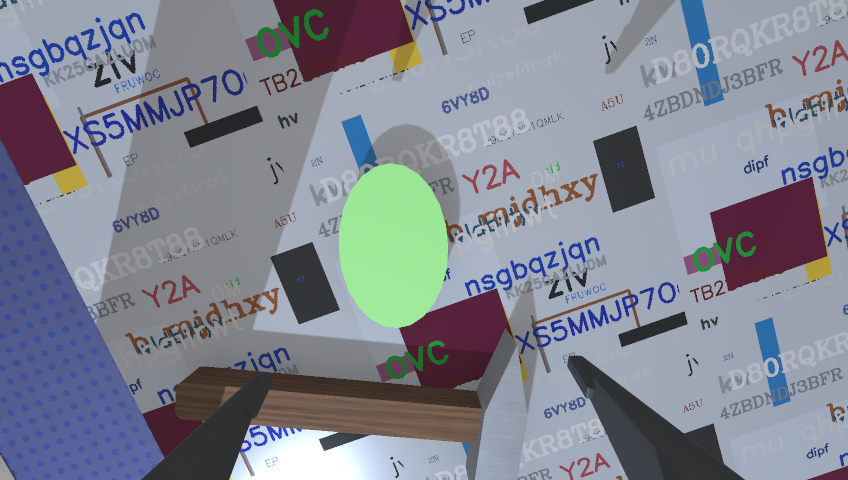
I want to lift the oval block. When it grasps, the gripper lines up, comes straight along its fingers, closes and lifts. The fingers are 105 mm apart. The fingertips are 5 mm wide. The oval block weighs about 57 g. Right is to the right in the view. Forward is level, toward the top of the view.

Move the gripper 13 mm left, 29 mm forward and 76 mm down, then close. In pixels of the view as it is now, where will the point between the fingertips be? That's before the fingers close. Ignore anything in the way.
[393, 252]

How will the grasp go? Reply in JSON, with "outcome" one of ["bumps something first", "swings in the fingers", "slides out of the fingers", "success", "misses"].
{"outcome": "success"}
